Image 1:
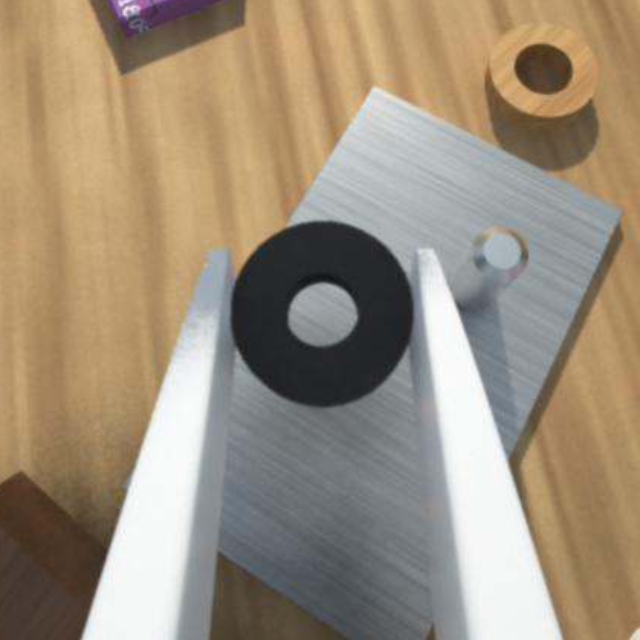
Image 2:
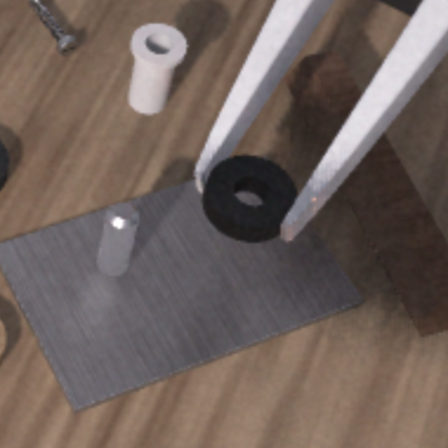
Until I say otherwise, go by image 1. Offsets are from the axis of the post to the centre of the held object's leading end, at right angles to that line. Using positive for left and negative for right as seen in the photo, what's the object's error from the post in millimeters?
+29.1 mm
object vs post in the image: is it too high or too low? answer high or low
low
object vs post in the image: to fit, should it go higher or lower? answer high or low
high
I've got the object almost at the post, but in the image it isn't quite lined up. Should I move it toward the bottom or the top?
top
